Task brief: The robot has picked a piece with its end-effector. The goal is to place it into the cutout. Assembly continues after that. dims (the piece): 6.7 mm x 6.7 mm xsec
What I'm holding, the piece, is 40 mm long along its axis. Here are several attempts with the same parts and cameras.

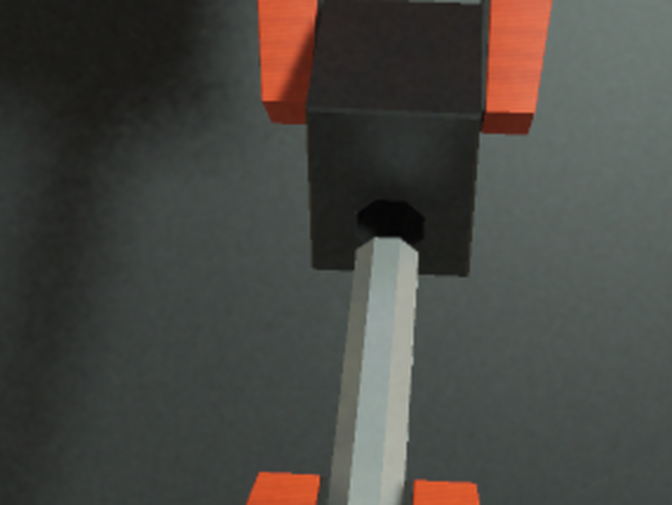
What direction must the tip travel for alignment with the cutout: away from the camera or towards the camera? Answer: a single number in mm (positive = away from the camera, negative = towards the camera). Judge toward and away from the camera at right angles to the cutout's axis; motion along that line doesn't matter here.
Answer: 0.0
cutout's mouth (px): (390, 226)
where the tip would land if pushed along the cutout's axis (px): (390, 226)

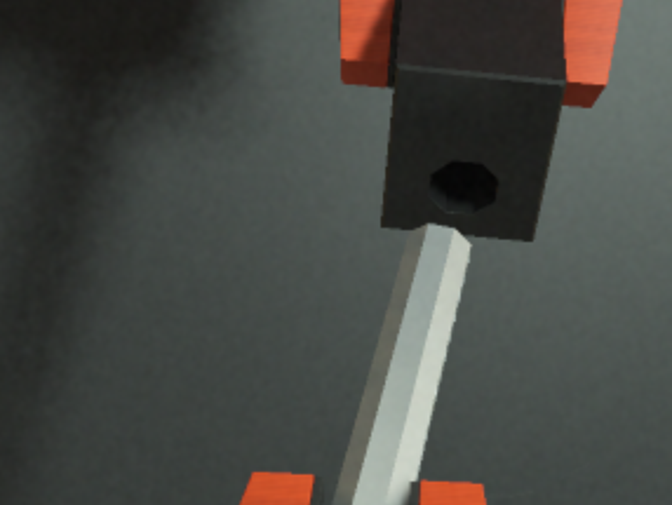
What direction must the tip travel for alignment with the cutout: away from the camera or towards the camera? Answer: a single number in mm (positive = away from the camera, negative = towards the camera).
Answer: 2.0
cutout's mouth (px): (463, 188)
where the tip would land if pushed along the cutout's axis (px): (442, 174)

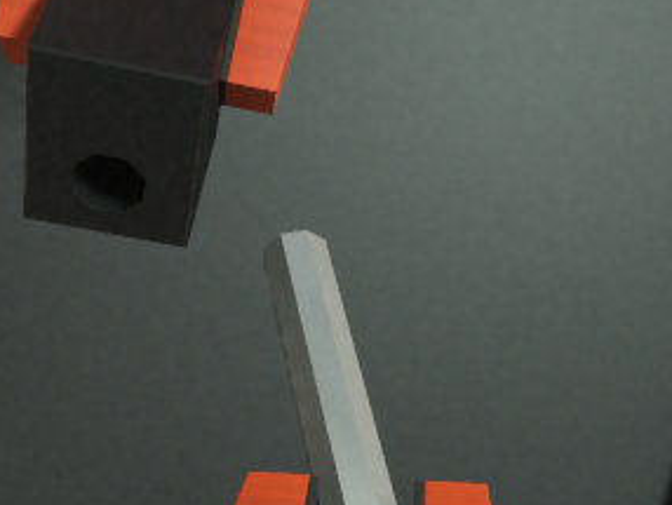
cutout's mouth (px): (108, 184)
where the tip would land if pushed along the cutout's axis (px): (299, 222)

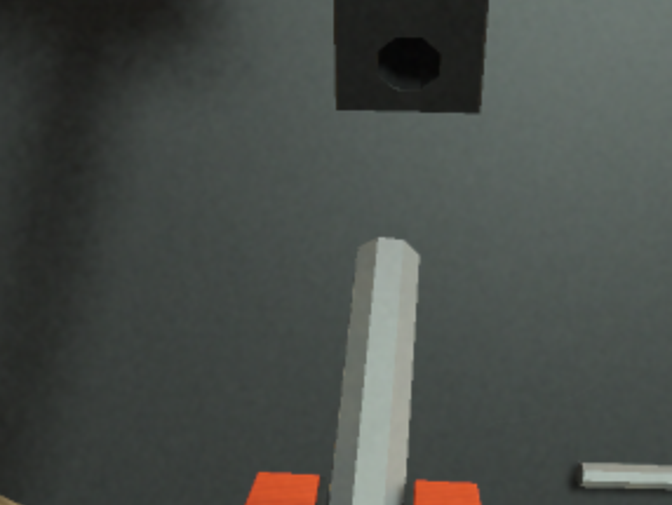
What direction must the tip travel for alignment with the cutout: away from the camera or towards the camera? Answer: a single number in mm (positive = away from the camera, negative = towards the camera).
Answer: -5.8
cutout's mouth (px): (408, 64)
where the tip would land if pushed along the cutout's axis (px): (393, 101)

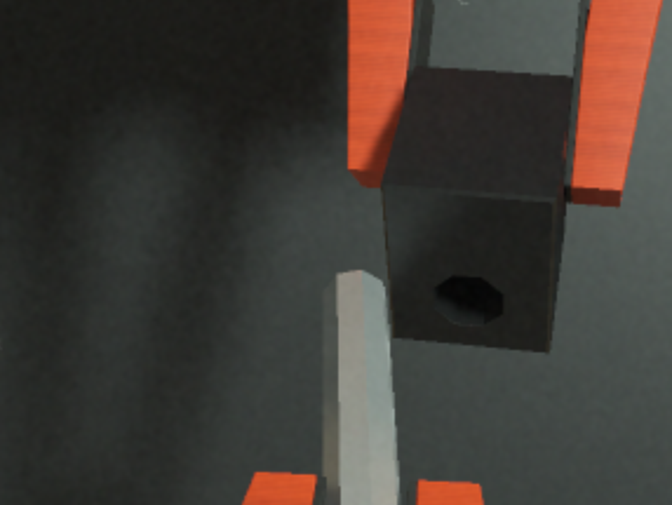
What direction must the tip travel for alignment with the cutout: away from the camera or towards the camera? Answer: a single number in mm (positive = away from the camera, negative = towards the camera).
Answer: -2.1
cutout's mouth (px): (468, 301)
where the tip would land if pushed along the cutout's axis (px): (357, 288)

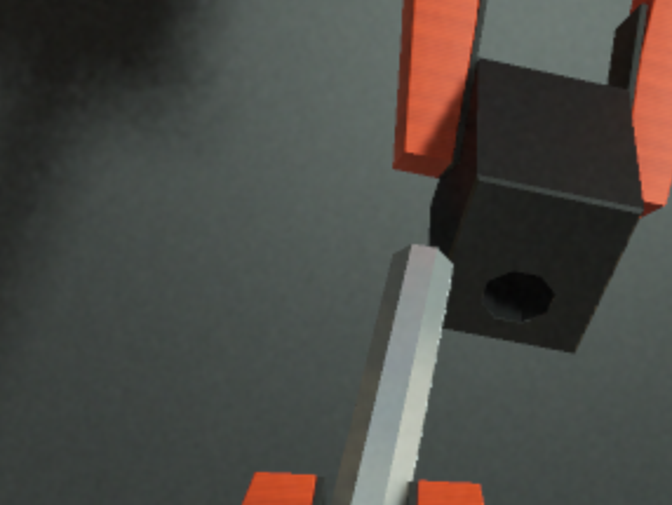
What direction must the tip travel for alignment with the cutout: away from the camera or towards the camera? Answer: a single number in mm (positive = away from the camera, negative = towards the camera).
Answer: 5.9
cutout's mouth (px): (517, 297)
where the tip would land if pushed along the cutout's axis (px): (422, 258)

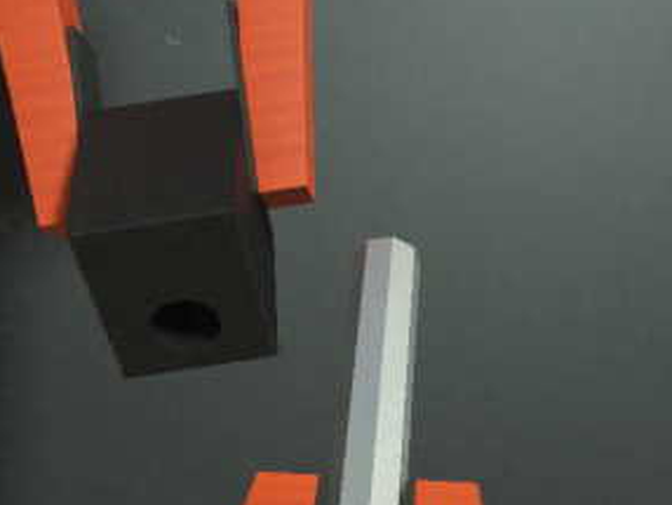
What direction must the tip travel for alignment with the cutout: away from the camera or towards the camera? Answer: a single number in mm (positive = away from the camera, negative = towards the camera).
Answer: 10.0
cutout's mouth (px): (185, 325)
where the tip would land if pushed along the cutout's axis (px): (386, 252)

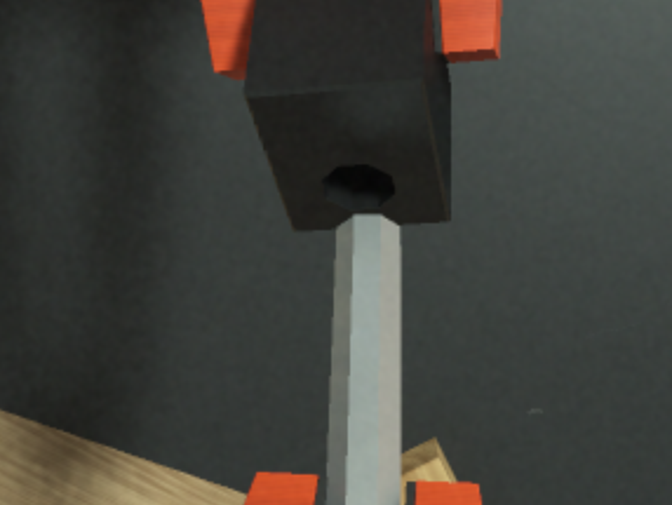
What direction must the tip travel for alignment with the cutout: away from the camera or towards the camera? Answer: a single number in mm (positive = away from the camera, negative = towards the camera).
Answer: 0.4
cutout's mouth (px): (358, 187)
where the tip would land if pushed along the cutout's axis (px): (371, 186)
